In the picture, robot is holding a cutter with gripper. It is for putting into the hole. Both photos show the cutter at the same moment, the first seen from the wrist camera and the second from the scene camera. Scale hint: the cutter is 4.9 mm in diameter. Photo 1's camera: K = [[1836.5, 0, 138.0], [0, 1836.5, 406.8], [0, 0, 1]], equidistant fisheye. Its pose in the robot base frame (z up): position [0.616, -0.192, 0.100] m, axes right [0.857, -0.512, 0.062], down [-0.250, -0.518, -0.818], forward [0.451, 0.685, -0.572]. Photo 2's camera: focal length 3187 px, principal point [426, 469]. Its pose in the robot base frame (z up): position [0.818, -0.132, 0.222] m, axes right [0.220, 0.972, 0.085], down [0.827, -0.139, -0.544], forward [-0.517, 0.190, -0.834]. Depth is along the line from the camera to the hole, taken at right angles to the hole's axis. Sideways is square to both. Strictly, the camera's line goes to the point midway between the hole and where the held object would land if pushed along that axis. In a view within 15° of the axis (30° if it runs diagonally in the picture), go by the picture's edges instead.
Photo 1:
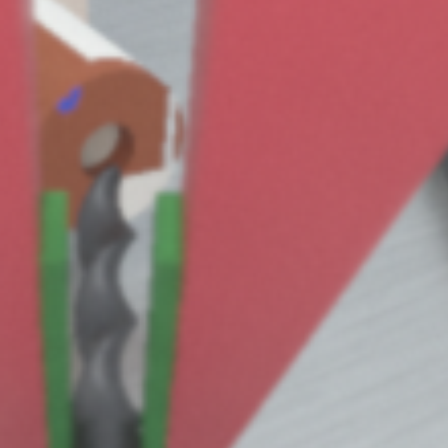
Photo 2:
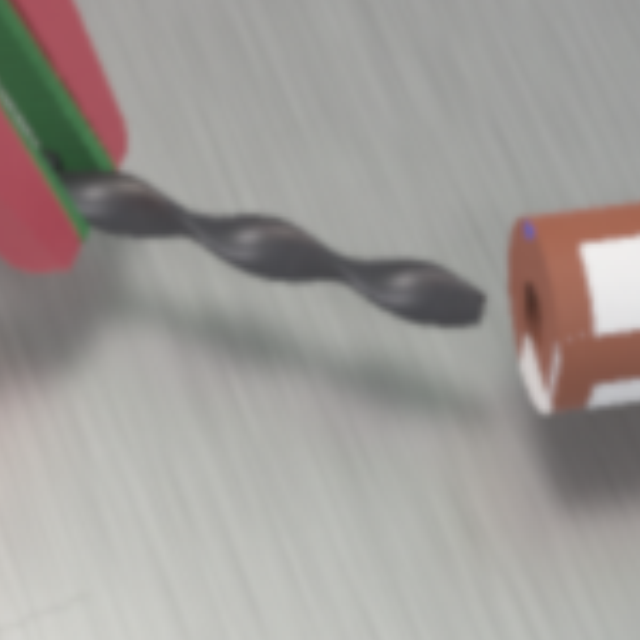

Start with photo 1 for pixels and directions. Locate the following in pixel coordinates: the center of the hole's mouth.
[108, 152]

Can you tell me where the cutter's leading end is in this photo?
[106, 189]

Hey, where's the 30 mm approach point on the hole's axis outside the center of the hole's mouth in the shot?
[318, 329]

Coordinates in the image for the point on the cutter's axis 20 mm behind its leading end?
[106, 323]

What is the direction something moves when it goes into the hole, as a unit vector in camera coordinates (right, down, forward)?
[-0.51, -0.52, 0.69]

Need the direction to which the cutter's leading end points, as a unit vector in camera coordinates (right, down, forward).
[-0.01, -0.58, 0.81]

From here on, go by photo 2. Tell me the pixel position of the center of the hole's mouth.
[532, 315]

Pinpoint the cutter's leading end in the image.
[481, 310]

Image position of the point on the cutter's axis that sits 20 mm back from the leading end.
[229, 236]

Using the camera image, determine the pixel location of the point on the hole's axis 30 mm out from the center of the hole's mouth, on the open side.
[135, 368]

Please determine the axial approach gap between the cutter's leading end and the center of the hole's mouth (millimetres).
3.4

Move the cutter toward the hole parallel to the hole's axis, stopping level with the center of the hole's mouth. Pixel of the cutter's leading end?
[524, 304]

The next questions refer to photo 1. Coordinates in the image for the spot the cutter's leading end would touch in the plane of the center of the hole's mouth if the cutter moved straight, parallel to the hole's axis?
[85, 171]

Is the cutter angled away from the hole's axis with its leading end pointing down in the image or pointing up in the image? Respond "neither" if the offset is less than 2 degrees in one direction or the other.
Up

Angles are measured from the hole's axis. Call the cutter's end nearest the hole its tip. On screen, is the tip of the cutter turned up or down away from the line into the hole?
up

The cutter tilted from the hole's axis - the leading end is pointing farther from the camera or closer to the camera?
Farther

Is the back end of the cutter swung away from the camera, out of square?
No

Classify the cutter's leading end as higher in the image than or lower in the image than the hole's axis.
Lower

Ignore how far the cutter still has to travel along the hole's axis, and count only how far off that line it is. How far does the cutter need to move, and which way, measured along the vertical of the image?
2.4 mm toward the top

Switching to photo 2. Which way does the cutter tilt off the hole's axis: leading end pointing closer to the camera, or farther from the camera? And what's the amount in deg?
19 degrees closer

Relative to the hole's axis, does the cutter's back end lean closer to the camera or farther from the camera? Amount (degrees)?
19 degrees farther
